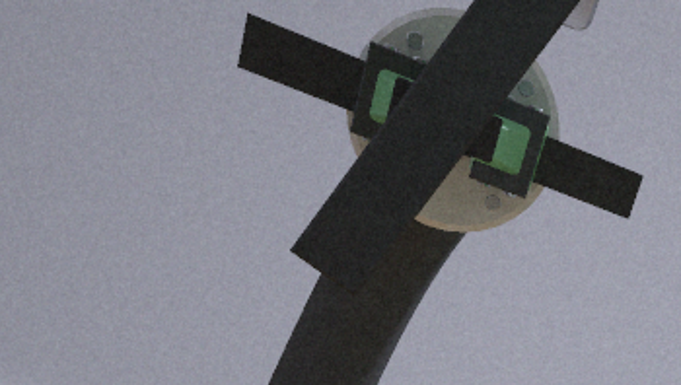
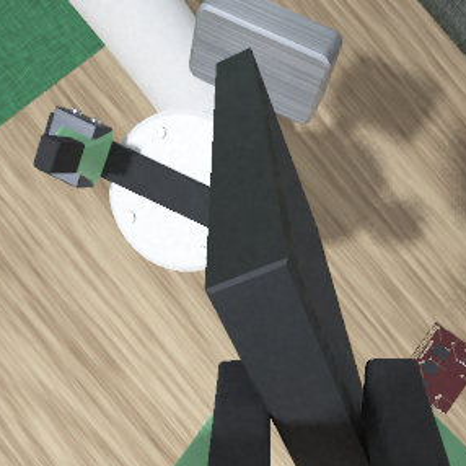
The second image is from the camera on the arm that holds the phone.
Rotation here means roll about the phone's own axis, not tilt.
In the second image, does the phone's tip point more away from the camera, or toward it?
away
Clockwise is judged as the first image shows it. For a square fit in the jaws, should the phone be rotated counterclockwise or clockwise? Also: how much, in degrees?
21 degrees counterclockwise
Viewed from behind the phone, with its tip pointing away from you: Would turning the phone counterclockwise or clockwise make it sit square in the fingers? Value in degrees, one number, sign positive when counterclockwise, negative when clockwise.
-21
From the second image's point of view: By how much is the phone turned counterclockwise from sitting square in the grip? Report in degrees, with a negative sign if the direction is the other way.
21
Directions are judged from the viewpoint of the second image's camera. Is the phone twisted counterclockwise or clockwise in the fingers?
counterclockwise
